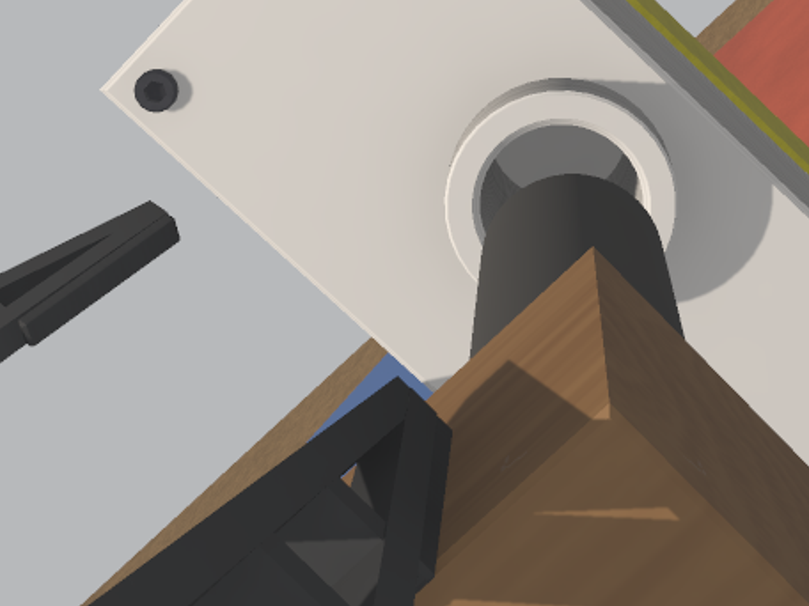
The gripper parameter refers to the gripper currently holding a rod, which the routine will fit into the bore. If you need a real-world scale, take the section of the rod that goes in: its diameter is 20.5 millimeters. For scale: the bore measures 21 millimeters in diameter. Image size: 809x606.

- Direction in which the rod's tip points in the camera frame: [0.00, -0.18, 0.98]
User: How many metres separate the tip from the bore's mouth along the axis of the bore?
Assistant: Can't tell exactly from nearly end-on: roughly 0.0160 to 0.0420 m. A side view would help.
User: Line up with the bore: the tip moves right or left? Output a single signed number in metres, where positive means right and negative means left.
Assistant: -0.0009
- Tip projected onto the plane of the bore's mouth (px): (568, 199)
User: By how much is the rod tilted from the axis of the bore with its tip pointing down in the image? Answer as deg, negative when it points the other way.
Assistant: 0
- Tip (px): (572, 262)
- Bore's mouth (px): (561, 206)
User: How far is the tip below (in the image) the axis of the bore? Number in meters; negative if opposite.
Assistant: -0.0009
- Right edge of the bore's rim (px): (643, 206)
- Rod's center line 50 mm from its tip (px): (581, 409)
